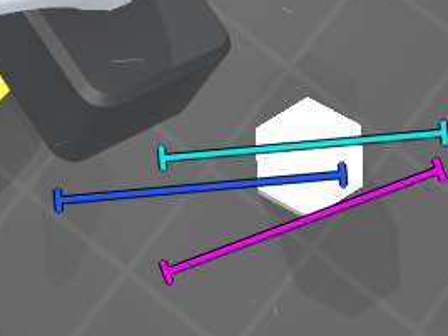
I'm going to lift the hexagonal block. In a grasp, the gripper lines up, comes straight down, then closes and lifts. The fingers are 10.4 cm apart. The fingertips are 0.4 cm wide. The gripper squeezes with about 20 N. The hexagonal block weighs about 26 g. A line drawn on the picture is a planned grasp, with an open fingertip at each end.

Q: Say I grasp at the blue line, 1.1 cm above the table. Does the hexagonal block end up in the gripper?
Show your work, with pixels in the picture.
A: Open fingertips: (58, 200) and (342, 174)
Way in: a finger hits the hexagonal block at (358, 174).
Answer: No.
